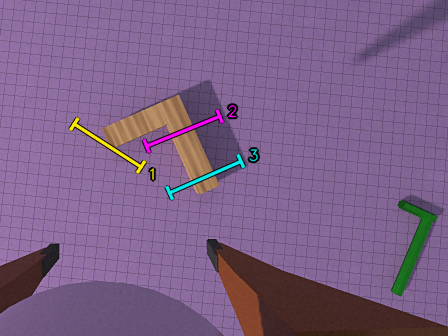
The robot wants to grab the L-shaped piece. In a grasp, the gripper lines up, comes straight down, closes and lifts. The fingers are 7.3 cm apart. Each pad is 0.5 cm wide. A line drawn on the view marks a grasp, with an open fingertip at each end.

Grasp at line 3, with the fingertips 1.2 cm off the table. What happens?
It's held firmly, and lifts cleanly.
